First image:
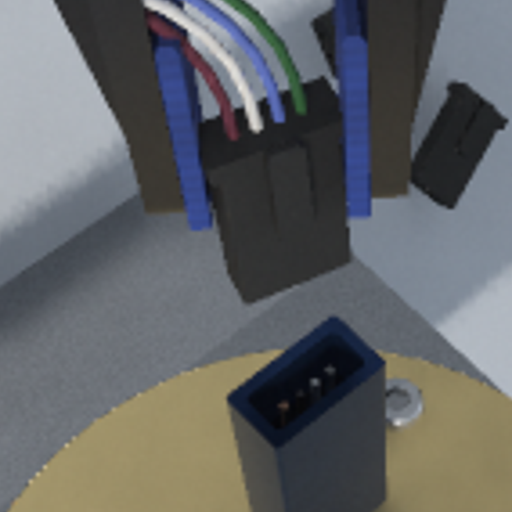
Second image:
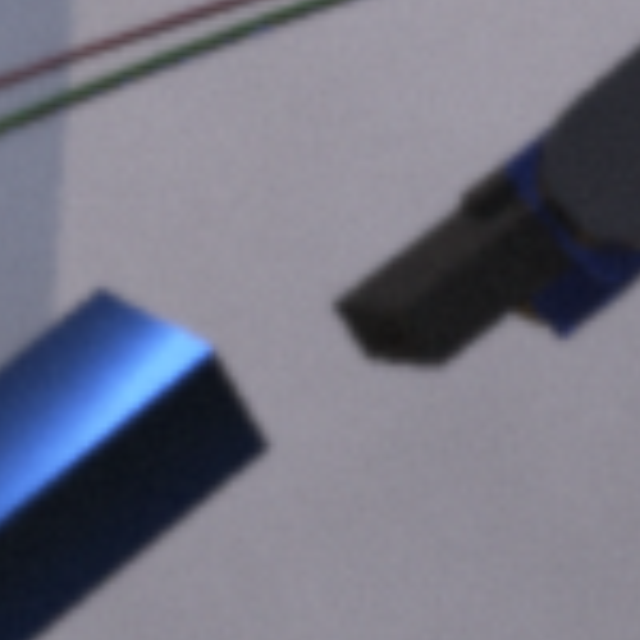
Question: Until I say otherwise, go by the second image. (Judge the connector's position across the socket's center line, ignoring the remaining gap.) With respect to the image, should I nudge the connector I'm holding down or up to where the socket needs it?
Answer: up

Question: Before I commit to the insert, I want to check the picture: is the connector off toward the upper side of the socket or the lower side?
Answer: It's off toward the lower side in the picture.

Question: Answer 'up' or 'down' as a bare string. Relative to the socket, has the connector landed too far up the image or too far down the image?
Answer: down
